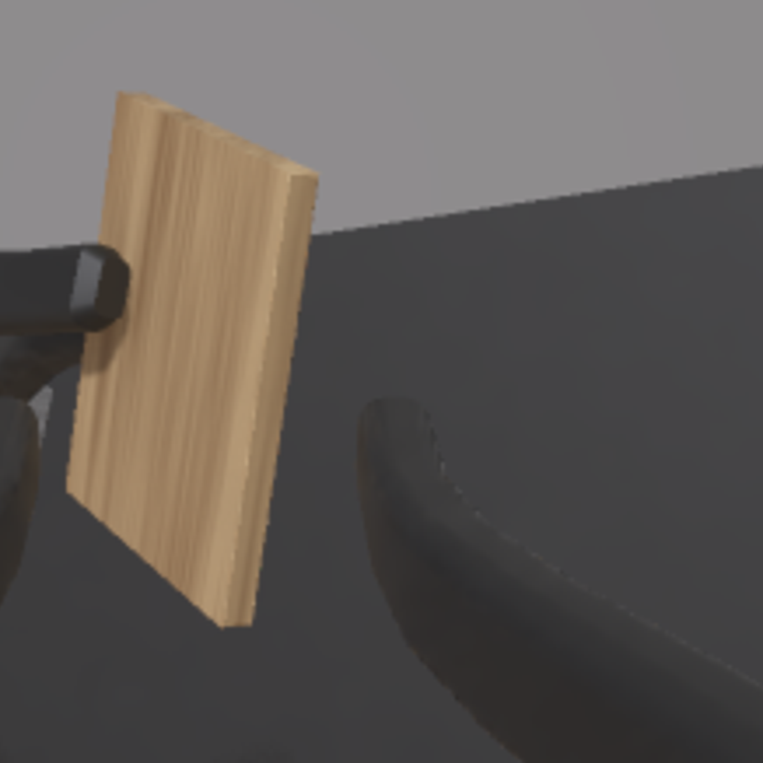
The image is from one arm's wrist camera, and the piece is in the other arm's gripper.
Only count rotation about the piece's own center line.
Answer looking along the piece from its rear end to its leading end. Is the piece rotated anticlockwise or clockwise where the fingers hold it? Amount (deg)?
16° clockwise

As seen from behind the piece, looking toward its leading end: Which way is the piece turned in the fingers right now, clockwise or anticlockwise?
clockwise

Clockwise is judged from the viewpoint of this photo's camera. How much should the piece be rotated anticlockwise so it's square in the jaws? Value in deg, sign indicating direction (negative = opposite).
-16
